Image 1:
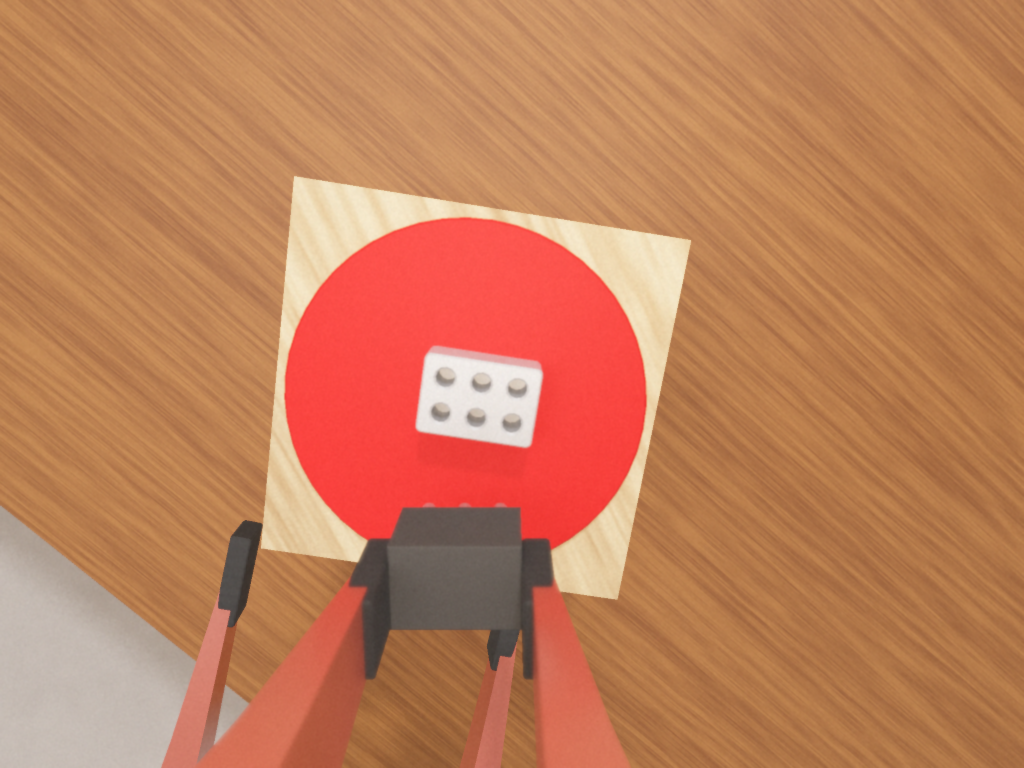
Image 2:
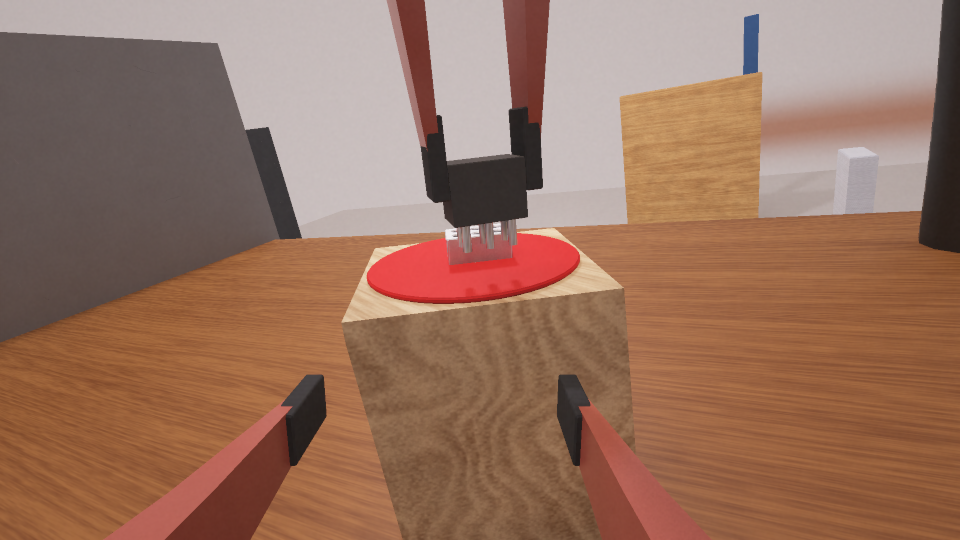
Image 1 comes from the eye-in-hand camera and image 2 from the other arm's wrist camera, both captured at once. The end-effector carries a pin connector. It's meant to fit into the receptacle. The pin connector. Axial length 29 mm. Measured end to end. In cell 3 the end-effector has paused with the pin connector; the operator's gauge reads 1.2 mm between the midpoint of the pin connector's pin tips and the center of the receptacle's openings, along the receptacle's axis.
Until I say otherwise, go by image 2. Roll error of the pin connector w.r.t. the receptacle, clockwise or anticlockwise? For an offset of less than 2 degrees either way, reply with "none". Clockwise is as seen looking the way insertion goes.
Anticlockwise
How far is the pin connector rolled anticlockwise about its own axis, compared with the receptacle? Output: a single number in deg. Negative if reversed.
9
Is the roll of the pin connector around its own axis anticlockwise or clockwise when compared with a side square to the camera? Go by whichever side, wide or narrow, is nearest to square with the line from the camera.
Anticlockwise
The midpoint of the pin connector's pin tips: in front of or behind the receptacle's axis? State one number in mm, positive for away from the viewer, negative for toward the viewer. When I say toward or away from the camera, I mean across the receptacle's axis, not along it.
-28.7
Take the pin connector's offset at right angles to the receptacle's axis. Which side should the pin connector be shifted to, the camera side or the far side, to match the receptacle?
The far side, 28.7 mm.
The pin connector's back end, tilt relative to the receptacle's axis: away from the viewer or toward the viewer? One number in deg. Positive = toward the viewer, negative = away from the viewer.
0
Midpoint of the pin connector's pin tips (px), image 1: [465, 526]
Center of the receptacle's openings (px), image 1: [478, 401]
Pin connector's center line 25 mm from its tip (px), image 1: [456, 578]
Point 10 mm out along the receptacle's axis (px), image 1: [476, 412]
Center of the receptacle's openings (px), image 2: [476, 230]
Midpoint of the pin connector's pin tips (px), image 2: [487, 245]
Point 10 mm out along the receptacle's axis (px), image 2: [474, 206]
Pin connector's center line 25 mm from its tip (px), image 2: [481, 172]
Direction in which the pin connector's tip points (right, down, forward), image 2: [0.09, 0.94, 0.32]
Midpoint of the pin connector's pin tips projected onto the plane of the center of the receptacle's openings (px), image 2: [487, 248]
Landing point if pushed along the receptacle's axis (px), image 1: [465, 523]
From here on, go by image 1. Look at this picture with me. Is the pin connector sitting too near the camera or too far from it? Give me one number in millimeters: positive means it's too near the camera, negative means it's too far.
-28.9 mm
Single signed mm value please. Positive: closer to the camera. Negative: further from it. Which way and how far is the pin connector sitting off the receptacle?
-28.9
